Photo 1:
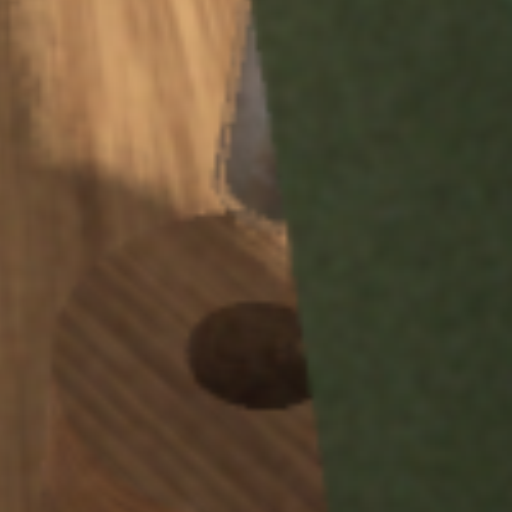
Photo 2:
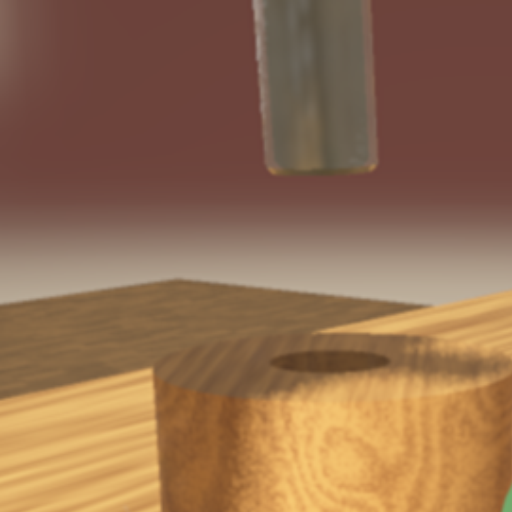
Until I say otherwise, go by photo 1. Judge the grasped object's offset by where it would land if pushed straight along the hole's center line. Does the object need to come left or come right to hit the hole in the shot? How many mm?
Right, 1.1 mm
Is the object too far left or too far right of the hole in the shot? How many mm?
Left, 1.1 mm
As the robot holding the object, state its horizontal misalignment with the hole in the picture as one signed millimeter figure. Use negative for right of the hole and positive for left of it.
+1.1 mm
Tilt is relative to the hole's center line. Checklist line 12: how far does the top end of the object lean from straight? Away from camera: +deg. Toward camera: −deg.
-3°
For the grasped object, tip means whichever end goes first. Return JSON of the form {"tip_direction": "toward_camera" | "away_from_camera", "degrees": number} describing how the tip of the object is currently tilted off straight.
{"tip_direction": "away_from_camera", "degrees": 3}
